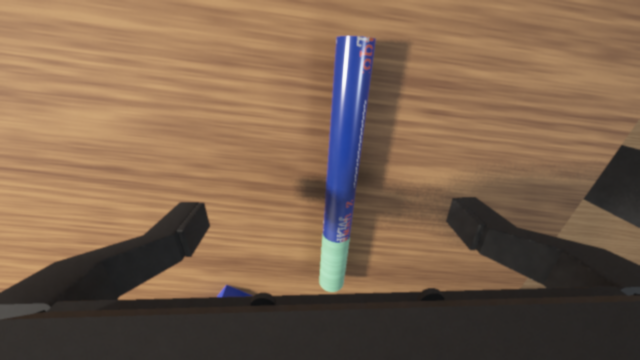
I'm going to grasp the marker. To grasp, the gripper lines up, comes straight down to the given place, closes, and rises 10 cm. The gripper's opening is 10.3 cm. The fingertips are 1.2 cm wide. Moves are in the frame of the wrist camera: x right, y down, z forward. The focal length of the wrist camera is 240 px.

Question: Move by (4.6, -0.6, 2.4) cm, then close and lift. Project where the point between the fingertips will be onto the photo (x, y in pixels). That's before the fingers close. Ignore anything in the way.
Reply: (415, 193)

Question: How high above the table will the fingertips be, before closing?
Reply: 1.2 cm

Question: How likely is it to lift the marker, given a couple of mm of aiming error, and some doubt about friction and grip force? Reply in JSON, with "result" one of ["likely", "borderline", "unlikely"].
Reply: {"result": "borderline"}
